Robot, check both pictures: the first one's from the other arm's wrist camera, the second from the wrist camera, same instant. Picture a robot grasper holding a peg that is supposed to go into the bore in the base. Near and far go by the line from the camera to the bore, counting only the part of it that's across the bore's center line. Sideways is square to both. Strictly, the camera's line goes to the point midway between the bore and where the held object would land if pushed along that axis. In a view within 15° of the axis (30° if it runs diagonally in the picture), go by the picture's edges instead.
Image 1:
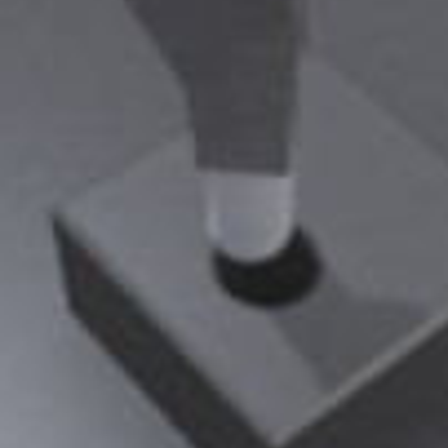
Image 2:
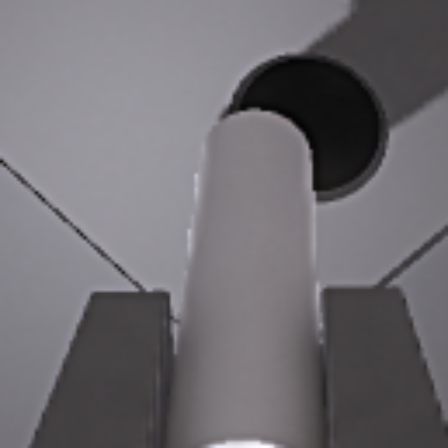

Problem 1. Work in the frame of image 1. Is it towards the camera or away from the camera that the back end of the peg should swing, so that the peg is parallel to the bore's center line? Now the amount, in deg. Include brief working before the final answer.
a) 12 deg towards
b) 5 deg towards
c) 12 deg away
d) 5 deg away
Tip at [250, 224]
10 mm back along its center line: [249, 198]
If it were straight, that would be at [251, 189]
The difference has a component of 8.6 px towards the camera
At about 4.37 px/mm, that's 8.6 / 4.37 = 2.0 mm
Its back end leans asin(2.0 / 10) = 12° that way, so its tip points away from the camera
Answer: c
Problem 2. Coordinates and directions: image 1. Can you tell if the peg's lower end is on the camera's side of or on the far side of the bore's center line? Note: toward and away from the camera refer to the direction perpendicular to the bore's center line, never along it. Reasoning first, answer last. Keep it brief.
Image 1: tip at [250, 224], bore at [267, 262]
Image 2: tip at [255, 161], bore at [306, 129]
Let g be the gap along the axis, d the offset away from image 1's camera, and s the offset to the right in image 1
s ≈ -3.3 mm
In image 1 it looks 6.9 mm out along the axis: 0.59 g + 0.81 d + 0.01 s = 6.9
In image 2 it looks -4.4 mm across the axis (right is positive): -0.88 d - 0.47 s = -4.4
Solving: g = 2.5 mm, d = 6.8 mm
Answer: far side
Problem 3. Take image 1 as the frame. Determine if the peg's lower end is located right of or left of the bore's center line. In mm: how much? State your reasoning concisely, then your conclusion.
Tip at [250, 224], bore at [267, 262]
Gap along the axis ≈ 2.5 mm
Pushed straight in, it lands at [250, 232]
Its miss has a component of 18.0 px left
Scale that way ≈ 5.4 px/mm
Offset = 18.0 / 5.4 = 3.3 mm
Answer: 3.3 mm left
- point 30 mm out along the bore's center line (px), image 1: [271, 153]
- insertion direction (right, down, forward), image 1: [-0.02, 0.55, 0.83]
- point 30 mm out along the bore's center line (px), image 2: [258, 236]
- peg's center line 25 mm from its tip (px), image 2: [252, 255]
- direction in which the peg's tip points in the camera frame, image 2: [0.00, -0.36, 0.93]
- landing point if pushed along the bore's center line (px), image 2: [259, 153]
